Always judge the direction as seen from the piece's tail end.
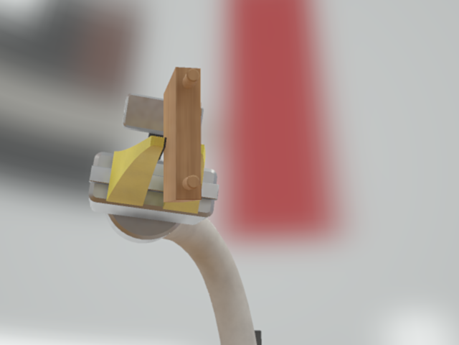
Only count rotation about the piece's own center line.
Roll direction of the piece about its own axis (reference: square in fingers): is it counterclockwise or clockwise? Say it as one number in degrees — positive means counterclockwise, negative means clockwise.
-8
